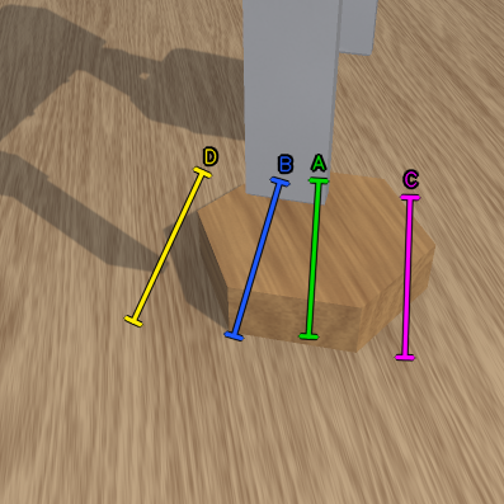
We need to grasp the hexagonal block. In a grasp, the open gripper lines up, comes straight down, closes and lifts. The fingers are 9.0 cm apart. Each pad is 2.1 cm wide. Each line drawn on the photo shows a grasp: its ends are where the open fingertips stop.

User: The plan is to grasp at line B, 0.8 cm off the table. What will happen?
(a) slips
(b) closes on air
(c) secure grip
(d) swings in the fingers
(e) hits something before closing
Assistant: c
